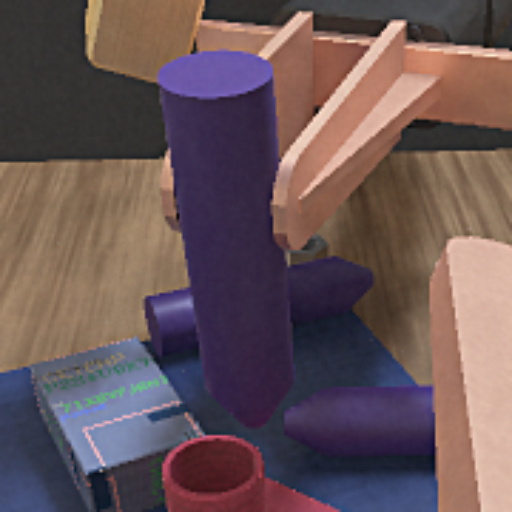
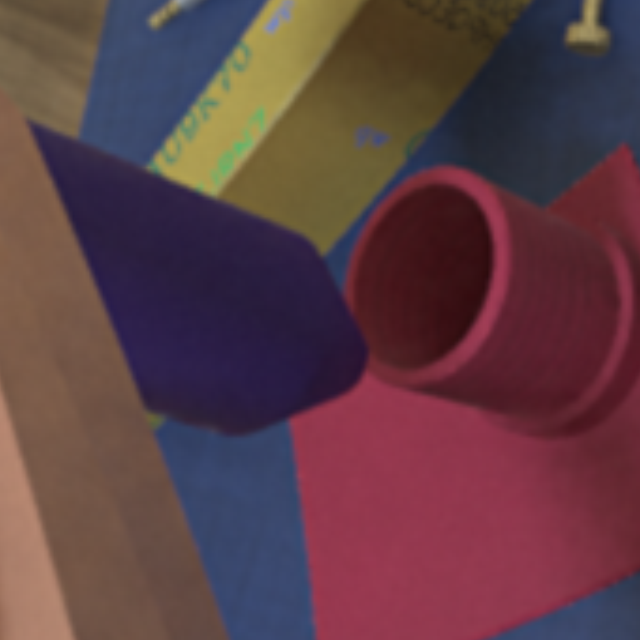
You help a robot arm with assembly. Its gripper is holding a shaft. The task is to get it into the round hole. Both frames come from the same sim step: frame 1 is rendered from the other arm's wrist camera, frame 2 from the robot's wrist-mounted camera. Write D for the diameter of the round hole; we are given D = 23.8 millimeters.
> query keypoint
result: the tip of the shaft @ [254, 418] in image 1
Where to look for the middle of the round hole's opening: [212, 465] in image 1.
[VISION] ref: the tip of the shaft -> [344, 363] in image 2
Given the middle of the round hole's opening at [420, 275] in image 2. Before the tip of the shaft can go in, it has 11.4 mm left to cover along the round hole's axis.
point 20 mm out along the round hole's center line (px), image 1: [206, 406]
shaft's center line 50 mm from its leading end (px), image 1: [236, 259]
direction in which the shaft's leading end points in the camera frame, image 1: [0.02, 0.70, 0.71]
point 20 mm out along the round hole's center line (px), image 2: [313, 235]
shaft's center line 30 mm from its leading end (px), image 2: [141, 290]
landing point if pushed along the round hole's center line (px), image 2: [404, 380]
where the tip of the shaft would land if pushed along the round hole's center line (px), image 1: [256, 451]
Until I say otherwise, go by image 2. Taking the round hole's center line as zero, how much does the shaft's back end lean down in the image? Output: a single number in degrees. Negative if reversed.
-2
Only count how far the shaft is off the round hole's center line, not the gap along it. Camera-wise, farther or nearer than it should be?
Nearer
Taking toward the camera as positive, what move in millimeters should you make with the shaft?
-3.3 mm
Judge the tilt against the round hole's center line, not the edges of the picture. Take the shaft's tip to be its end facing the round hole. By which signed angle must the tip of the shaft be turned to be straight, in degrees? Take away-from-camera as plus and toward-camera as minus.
+4°
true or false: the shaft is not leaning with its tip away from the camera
true
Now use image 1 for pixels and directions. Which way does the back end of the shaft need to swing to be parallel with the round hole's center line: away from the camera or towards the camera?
away
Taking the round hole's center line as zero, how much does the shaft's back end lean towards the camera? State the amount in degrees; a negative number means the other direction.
4
